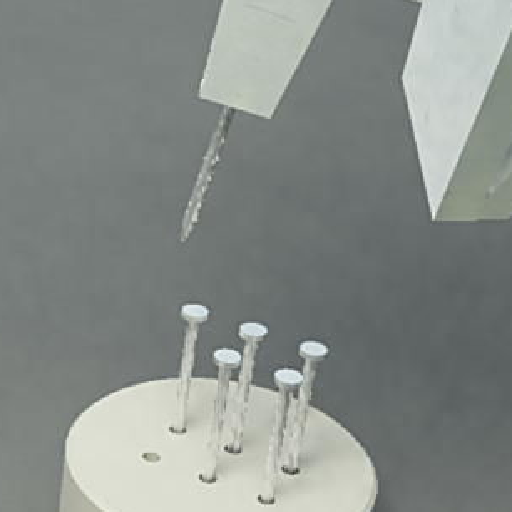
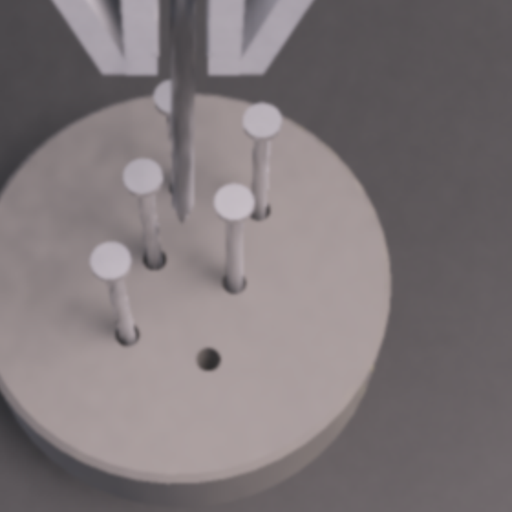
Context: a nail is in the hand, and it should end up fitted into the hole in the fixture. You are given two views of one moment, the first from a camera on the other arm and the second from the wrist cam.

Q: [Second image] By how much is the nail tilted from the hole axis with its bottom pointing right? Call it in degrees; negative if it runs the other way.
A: -3
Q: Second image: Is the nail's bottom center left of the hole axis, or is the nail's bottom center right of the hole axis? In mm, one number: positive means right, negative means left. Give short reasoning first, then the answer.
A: Bottom at (182, 222), hole at (208, 359)
Gap along the axis ≈ 38.6 mm
Pushed straight in, it lands at (194, 359)
Its miss has a component of 13.5 px left
Scale that way ≈ 8.61 px/mm
Offset = 13.5 / 8.61 = 1.6 mm
Final answer: -1.6
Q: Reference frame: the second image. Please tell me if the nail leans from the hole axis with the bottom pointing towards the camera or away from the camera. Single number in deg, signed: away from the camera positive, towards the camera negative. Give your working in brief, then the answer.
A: Bottom at (182, 222)
20 mm back along its center line: (182, 74)
If it were straight, that would be at (173, 113)
The difference has a component of 40.3 px away from the camera
At about 11.48 px/mm, that's 40.3 / 11.48 = 3.5 mm
Its top leans asin(3.5 / 20) = 10° that way, so its bottom points towards the camera
Final answer: -10
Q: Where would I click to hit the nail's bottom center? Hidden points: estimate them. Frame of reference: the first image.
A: (182, 240)
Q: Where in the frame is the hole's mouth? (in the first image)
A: (151, 457)
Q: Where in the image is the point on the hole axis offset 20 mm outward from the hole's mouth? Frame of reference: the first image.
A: (166, 351)
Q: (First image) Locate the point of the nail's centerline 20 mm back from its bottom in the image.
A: (223, 124)
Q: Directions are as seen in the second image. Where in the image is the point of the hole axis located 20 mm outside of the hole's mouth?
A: (204, 297)
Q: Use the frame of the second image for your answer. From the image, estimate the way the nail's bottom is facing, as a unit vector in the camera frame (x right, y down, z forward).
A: [0.00, 0.57, 0.82]
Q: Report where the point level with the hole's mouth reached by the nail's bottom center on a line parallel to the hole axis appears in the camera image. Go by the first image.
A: (153, 452)
